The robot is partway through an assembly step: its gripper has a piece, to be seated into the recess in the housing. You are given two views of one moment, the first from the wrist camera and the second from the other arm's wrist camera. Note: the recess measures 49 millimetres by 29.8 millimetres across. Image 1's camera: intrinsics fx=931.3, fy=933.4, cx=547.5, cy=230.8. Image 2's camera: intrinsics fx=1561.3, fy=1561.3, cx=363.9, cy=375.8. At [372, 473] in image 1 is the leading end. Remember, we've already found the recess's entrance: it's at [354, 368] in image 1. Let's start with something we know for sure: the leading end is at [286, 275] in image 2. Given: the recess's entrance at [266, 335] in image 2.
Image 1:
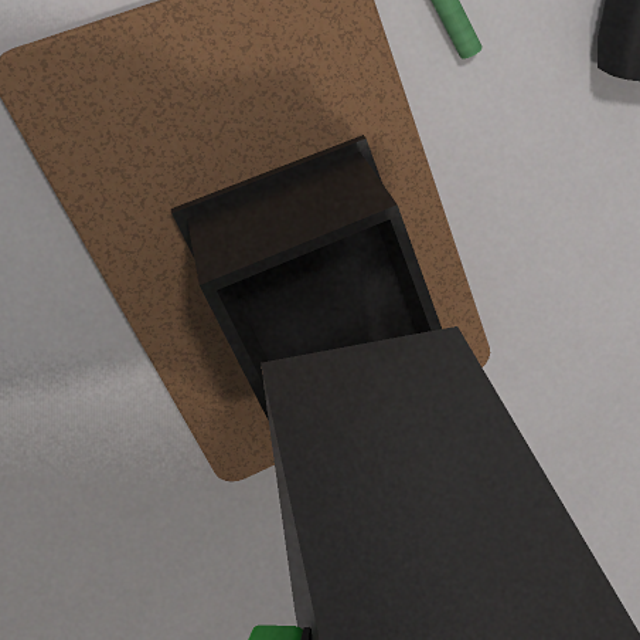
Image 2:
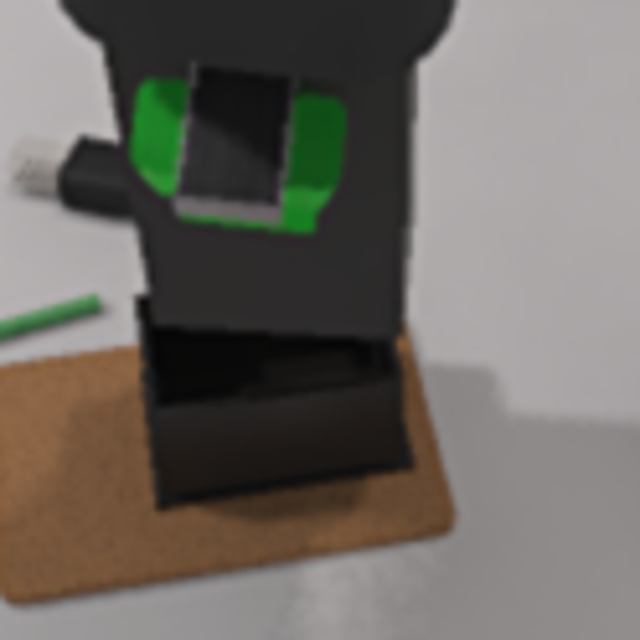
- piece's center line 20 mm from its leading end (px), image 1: [402, 561]
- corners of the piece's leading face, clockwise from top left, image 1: [260, 361], [456, 325], [464, 564], [294, 611]
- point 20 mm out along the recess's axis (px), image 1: [382, 433]
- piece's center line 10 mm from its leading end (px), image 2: [284, 241]
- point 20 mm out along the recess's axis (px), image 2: [259, 270]
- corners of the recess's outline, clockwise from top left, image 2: [142, 299], [368, 266], [394, 372], [156, 409]
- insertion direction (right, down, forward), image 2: [0.02, 0.62, 0.78]
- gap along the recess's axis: 21.8 mm
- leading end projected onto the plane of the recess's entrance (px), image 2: [292, 345]
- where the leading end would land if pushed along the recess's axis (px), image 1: [344, 399]

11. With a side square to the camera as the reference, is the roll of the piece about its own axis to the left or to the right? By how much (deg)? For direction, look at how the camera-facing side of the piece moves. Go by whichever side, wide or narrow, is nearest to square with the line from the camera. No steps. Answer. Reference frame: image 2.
10° left

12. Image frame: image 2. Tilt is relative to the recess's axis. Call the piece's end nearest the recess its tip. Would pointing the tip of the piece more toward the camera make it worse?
No

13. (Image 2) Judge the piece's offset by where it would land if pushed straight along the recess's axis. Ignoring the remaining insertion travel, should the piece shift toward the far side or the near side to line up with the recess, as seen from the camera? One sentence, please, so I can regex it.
It should shift toward the far side.

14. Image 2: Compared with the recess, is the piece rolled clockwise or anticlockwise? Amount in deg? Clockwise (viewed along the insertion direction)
15° clockwise

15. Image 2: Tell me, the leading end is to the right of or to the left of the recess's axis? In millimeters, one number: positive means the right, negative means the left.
5.3
